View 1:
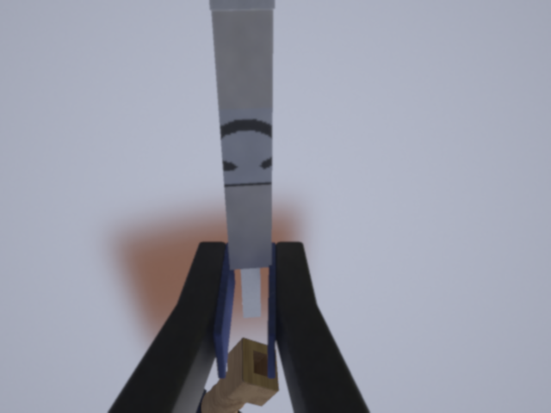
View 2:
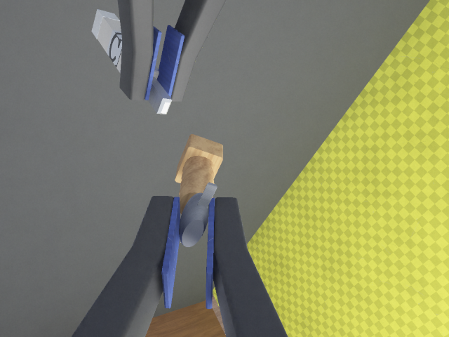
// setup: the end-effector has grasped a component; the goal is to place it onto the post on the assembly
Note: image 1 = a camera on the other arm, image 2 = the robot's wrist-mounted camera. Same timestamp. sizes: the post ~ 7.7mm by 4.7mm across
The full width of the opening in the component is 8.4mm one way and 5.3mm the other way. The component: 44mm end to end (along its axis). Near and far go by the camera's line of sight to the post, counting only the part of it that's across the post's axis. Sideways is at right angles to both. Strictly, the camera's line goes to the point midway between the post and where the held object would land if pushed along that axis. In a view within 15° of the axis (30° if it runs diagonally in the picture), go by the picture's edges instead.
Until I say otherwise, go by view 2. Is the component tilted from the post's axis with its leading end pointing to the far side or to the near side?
far side
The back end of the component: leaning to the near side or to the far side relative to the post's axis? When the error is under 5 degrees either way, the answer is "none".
near side
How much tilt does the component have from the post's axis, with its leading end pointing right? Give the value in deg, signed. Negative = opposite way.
+20.1
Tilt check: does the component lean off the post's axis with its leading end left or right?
right
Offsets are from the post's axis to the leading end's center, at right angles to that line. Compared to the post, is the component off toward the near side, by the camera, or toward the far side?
Toward the far side, 3 mm.
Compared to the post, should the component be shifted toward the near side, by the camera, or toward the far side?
Toward the near side, 3 mm.
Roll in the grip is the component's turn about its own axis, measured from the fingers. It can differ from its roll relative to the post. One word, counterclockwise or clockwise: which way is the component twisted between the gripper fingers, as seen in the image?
clockwise
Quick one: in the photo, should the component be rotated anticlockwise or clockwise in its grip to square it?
It should be rotated anticlockwise in its grip.
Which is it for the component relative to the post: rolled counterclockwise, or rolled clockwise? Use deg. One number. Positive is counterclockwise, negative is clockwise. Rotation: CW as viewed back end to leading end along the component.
+2.1
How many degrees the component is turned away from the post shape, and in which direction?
2.1° counterclockwise
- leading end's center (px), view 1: (260, 363)
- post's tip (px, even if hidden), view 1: (251, 308)
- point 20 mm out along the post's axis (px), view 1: (252, 350)
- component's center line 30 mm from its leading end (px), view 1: (217, 407)
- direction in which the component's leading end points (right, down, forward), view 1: [0.53, -0.68, -0.50]
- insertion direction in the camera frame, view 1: [0.01, -0.78, -0.63]
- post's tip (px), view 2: (165, 108)
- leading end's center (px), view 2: (199, 155)
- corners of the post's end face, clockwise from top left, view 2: (165, 102), (170, 102), (165, 113), (161, 113)
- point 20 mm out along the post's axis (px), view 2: (185, 134)
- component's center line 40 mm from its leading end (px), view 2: (193, 223)
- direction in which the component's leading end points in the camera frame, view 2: [-0.01, -0.55, 0.84]
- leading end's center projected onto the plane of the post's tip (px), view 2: (168, 113)
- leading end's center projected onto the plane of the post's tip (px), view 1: (259, 301)
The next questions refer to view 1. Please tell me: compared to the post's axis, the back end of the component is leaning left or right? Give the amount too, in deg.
left, 31.5 degrees
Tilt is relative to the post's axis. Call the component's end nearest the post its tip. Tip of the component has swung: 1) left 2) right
2
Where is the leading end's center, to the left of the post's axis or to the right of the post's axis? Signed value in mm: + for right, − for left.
+2
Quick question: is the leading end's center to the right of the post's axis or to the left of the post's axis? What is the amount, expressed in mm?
right, 2 mm
